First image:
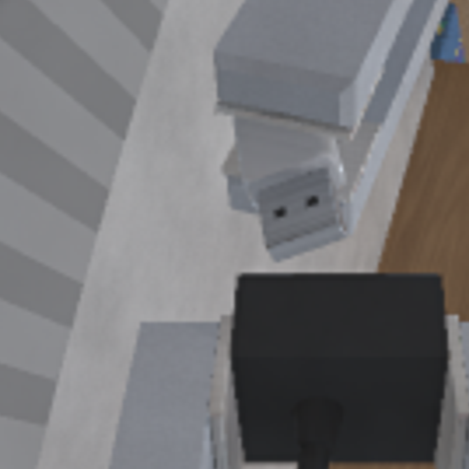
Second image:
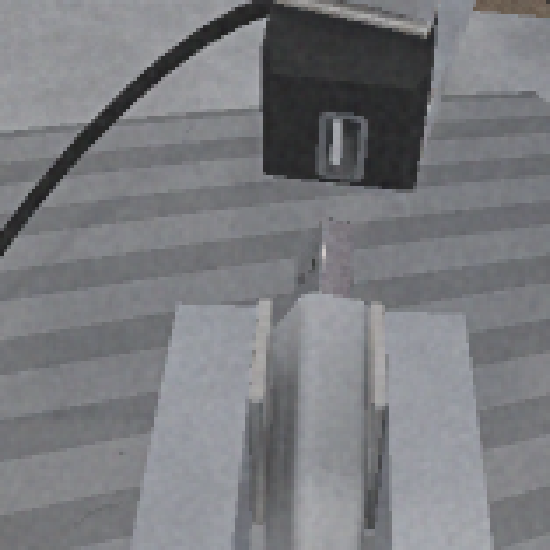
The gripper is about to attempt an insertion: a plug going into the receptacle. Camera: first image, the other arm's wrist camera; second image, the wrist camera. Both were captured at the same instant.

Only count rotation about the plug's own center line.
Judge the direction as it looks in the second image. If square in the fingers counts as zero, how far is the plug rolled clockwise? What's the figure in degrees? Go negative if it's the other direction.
+18.6

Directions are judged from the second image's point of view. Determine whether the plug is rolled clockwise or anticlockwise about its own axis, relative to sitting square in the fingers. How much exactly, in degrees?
18.6 degrees clockwise

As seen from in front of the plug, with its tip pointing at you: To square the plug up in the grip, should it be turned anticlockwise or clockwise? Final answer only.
clockwise

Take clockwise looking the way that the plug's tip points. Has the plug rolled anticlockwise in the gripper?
no
